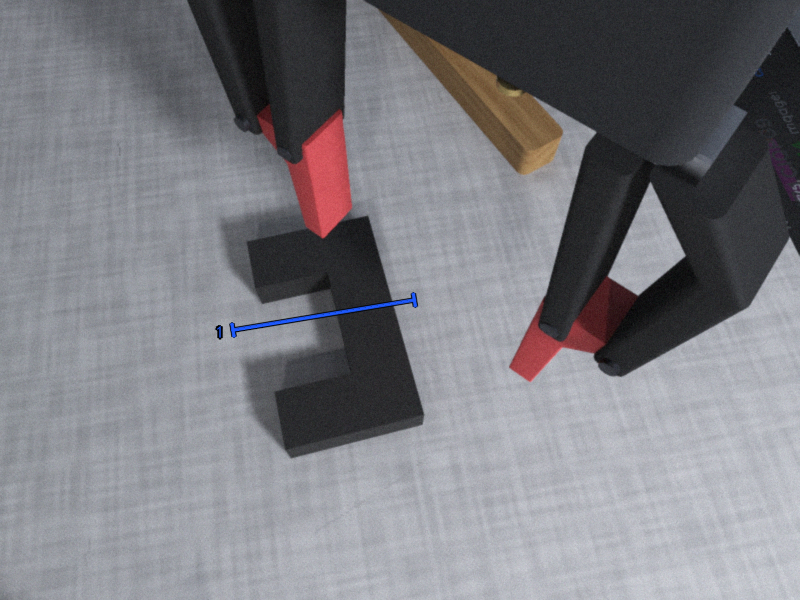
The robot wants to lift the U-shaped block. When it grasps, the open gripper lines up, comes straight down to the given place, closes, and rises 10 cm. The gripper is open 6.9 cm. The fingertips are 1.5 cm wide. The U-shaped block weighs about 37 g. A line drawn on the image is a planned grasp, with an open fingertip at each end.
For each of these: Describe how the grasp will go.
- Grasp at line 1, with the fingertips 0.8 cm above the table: It's held firmly, and lifts cleanly.
